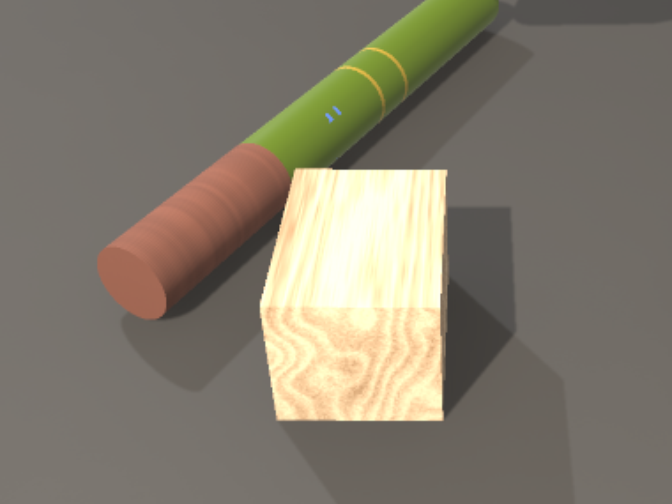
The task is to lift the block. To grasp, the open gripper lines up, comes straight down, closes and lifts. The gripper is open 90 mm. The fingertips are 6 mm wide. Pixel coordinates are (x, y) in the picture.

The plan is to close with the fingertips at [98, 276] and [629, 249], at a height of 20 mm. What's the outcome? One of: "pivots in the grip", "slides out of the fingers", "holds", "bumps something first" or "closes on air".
holds
